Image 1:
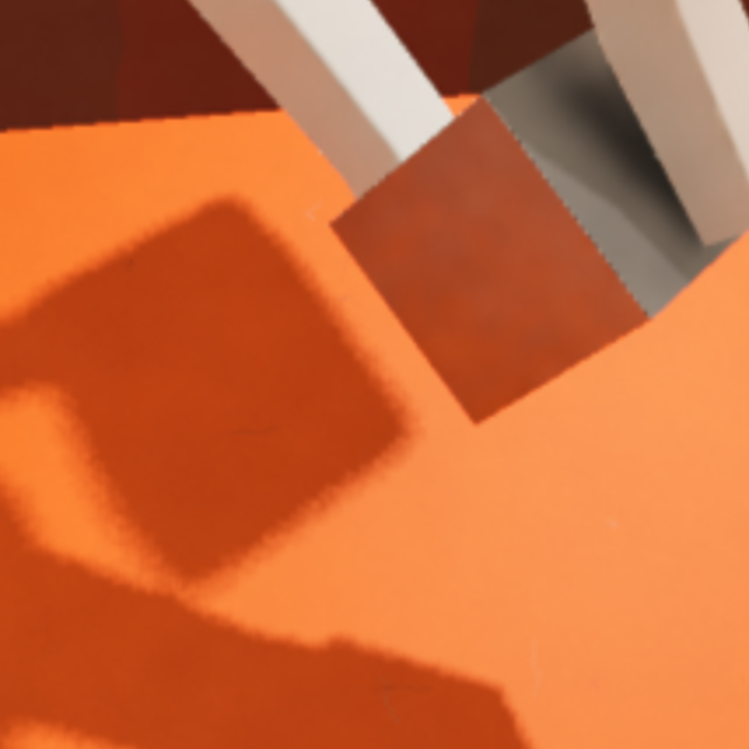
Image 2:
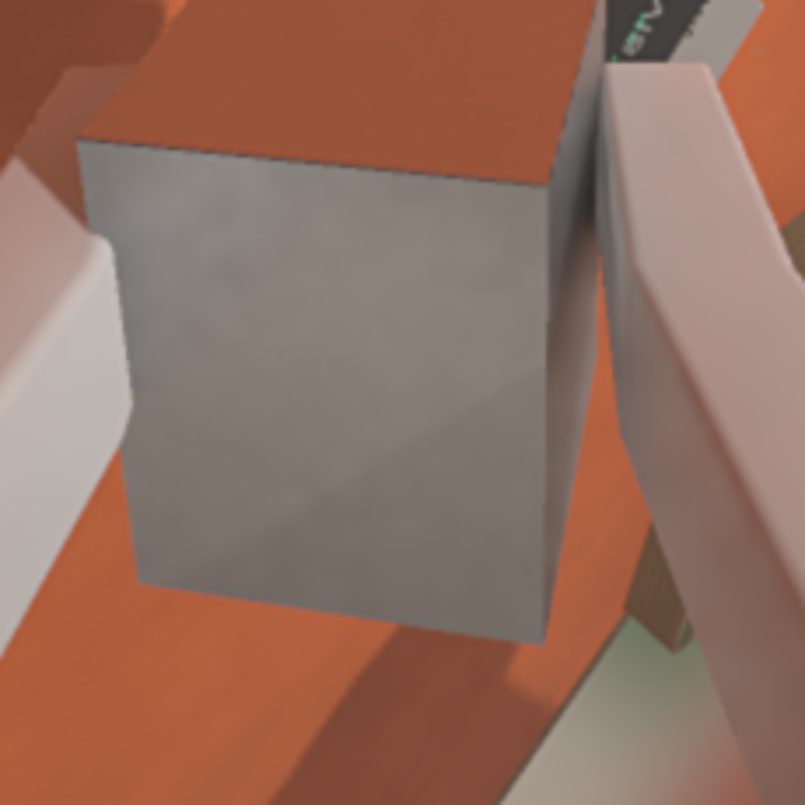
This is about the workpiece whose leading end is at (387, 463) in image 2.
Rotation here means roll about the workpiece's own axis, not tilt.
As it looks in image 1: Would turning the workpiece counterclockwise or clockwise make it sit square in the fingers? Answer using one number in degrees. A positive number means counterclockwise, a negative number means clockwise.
-11

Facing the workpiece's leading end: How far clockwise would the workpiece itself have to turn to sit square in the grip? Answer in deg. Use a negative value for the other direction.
11

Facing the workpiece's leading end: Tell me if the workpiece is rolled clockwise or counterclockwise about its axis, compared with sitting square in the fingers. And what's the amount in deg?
Counterclockwise, 11 degrees

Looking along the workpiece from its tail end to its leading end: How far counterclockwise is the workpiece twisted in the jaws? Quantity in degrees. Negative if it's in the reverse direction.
-11
